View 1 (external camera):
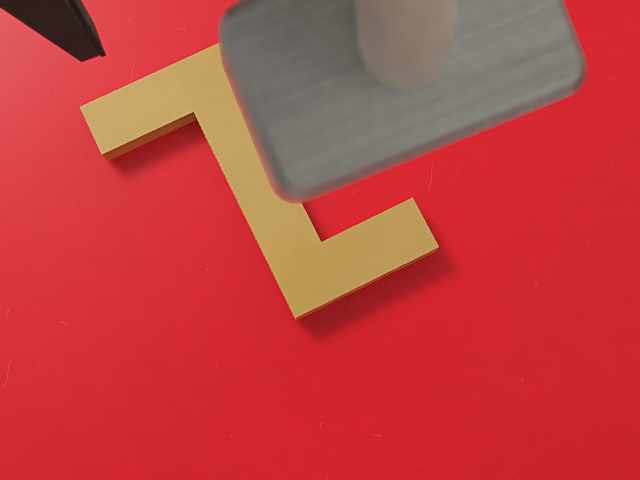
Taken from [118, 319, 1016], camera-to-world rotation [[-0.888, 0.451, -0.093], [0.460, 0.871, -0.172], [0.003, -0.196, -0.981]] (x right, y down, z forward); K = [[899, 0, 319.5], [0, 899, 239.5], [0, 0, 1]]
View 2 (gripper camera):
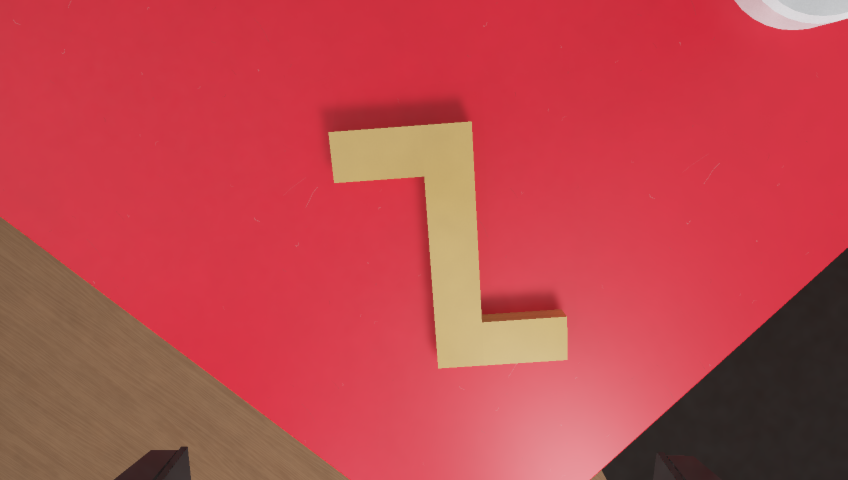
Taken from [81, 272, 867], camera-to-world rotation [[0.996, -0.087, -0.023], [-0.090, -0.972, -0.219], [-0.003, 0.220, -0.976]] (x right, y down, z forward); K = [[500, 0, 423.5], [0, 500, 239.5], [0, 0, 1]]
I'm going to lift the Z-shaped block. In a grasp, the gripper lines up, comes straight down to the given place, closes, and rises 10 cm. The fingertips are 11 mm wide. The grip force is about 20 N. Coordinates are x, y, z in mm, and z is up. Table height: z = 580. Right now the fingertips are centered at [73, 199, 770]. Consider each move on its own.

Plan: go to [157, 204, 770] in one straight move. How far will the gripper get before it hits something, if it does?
All the way

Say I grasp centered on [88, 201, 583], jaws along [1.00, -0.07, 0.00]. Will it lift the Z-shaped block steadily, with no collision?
Yes

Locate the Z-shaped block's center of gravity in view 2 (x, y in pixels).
[453, 249]
